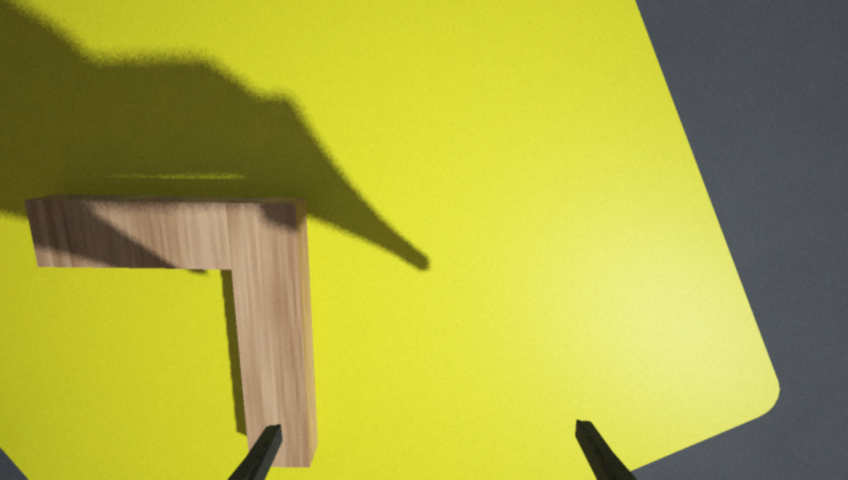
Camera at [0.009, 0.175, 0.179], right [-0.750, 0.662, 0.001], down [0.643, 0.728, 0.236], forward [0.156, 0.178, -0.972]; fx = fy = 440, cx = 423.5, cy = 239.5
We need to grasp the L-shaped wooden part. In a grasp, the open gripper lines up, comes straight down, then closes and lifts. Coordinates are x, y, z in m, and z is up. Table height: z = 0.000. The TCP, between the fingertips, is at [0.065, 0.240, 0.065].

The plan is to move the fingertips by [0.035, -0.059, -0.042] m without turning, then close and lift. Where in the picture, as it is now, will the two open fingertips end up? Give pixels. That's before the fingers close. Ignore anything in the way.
[141, 311] and [370, 307]

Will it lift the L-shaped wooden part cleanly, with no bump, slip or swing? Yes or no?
No

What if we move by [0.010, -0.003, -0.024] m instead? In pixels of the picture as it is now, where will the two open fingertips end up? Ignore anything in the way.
[277, 395] and [523, 392]

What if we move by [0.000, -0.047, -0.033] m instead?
[214, 282] and [462, 278]

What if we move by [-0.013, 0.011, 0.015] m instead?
[327, 467] and [657, 462]

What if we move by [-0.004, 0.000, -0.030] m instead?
[315, 371] and [556, 367]
